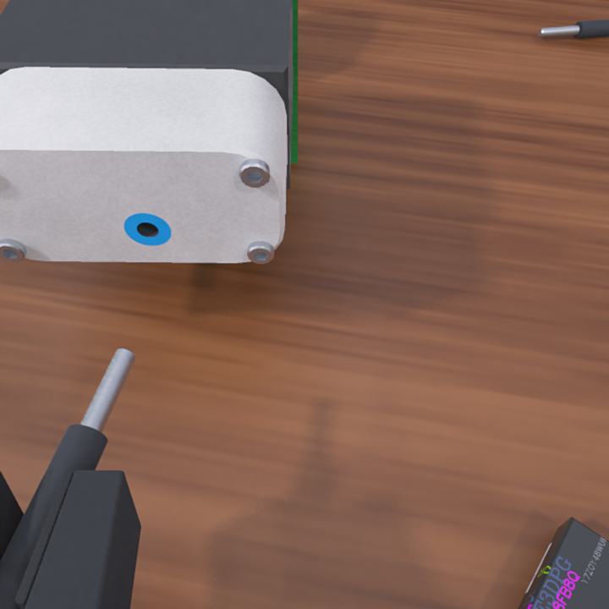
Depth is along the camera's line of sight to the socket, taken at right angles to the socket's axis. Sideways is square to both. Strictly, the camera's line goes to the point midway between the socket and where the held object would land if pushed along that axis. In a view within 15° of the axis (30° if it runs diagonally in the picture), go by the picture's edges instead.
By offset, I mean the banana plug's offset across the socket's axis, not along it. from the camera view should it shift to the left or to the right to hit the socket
to the left

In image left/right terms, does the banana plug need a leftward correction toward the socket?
Yes

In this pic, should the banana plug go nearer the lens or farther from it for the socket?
Nearer

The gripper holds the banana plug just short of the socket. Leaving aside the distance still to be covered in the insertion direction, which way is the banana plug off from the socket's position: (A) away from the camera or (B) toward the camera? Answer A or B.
A

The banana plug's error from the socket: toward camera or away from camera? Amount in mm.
Away from camera, 4 mm.

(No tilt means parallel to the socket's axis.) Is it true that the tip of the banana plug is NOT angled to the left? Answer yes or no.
yes
